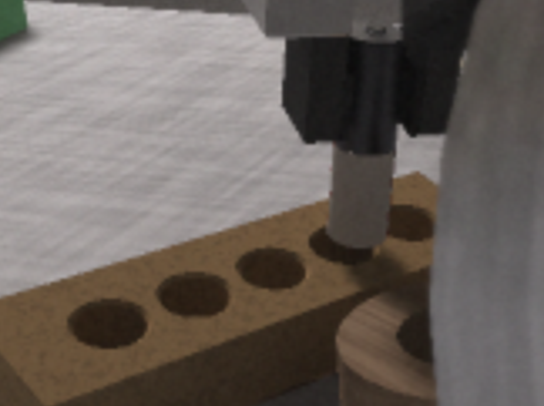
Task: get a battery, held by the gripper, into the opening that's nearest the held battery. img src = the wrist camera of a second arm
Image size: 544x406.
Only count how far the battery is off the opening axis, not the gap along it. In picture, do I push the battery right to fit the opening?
No
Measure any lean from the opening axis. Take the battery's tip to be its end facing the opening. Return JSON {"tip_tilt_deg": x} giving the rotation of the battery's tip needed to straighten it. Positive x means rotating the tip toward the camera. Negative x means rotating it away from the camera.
{"tip_tilt_deg": -4}
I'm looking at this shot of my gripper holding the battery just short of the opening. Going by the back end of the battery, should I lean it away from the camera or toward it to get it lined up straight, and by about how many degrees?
Toward the camera, 4°
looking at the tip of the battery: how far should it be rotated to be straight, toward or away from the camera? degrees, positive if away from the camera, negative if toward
+4°
